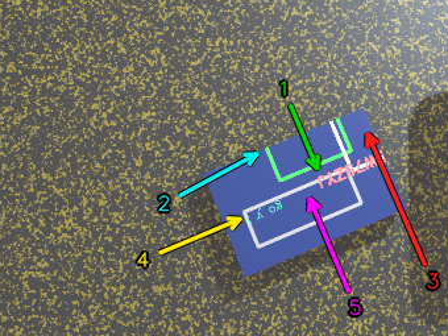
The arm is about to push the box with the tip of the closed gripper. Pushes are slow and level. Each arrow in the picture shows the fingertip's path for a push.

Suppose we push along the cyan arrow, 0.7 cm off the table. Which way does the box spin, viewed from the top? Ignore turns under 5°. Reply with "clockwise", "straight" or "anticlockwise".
clockwise
